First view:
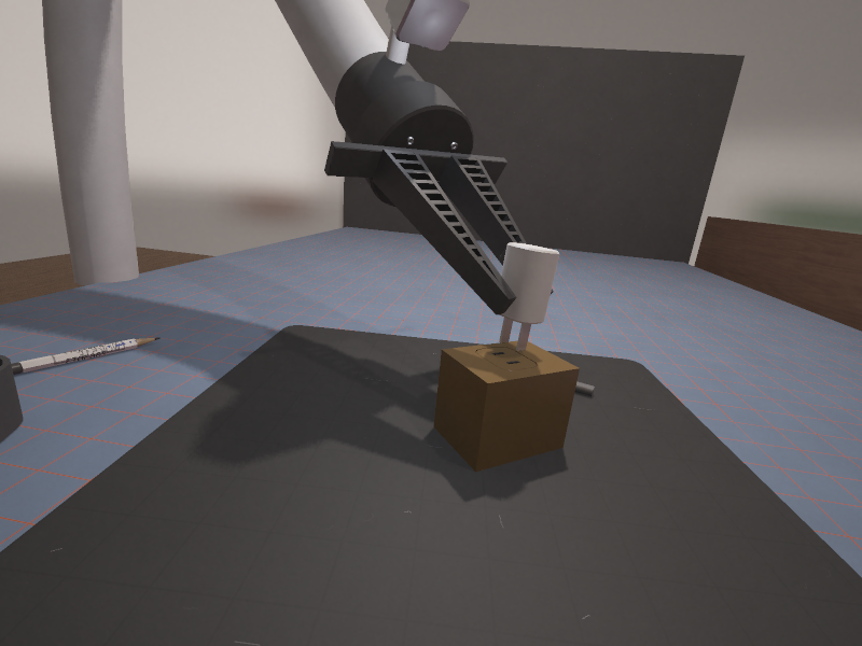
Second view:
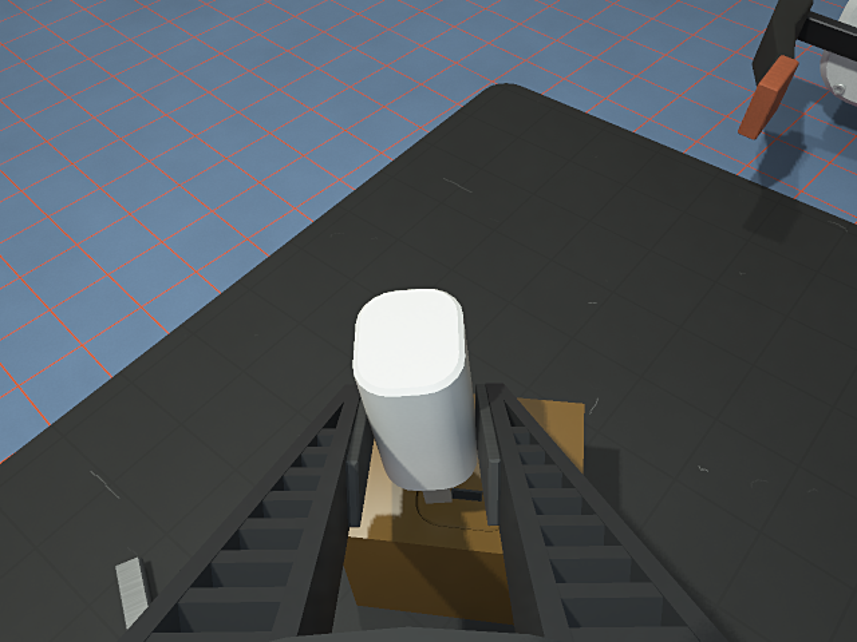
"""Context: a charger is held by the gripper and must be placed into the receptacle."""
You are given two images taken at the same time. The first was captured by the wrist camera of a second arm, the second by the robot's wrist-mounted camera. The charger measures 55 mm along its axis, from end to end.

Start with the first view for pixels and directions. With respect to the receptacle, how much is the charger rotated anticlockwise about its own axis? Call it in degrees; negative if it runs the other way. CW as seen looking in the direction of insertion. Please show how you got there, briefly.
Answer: Across its leading end, its midline runs from x=502, y=342 to x=521, y=351
Matched to the receptacle, that would run from x=504, y=342 to x=520, y=351
So it's rolled about 8° anticlockwise
Answer: 8
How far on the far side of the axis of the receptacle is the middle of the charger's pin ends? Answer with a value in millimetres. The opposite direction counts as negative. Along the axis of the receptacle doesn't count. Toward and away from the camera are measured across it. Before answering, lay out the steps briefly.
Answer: The first view: leading end at x=512, y=346, receptacle at x=505, y=357
The second view: leading end at x=438, y=476, receptacle at x=469, y=471
Let g be the gap along the axis, d the offset away from the first view's camera, and s the offset to the right in the first view
s ≈ 2.4 mm
In the first view it looks 6.7 mm out along the axis: 0.93 g + 0.36 d = 6.7
In the second view it looks -1.3 mm out along the axis: 0.48 g - 0.6 d + 0.65 s = -1.3
Solving: g = 4.1 mm, d = 8.0 mm
Answer: 8.0
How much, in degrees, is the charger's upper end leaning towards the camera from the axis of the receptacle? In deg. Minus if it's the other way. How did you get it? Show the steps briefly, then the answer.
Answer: If it were straight, the charger would be seen about 71° from end-on
It's seen about 73° from end-on
Its upper end leans 73 - 71 = 2° further from the camera, so its leading end points nearer to the camera
Answer: -2
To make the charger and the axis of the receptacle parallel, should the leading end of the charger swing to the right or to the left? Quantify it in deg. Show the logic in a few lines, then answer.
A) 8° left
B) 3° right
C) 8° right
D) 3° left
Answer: Leading end at x=512, y=346
50 mm back along its center line: x=531, y=255
If it were straight, that would be at x=526, y=255
The difference has a component of 5.5 px to the right
At about 1.98 px/mm, that's 5.5 / 1.98 = 2.8 mm
Its upper end leans asin(2.8 / 50) = 3° that way, so its leading end points to the left
Answer: B
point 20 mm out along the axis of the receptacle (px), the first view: x=511, y=322
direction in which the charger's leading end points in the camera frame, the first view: [-0.15, 0.95, 0.27]
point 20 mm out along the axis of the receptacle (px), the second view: x=468, y=429
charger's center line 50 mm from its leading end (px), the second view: x=411, y=351
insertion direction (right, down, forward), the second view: [0.04, 0.64, 0.77]
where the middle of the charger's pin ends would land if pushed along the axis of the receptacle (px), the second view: x=439, y=484
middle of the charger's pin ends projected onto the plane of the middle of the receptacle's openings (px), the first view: x=510, y=353
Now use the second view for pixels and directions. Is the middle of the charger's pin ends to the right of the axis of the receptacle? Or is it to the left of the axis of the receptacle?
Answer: left
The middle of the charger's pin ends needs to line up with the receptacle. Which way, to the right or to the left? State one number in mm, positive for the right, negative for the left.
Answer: 7.6
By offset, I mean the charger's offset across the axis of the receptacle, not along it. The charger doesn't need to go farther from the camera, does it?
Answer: Yes, it does.
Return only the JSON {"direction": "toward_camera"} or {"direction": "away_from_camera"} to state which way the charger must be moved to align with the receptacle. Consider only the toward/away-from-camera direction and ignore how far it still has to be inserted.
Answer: {"direction": "away_from_camera"}
